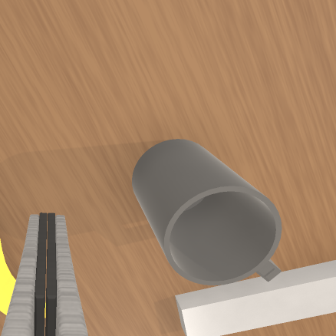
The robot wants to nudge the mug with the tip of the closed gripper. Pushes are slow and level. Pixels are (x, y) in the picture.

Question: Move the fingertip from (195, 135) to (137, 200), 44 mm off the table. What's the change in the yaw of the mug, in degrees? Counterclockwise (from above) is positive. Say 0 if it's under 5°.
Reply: 39
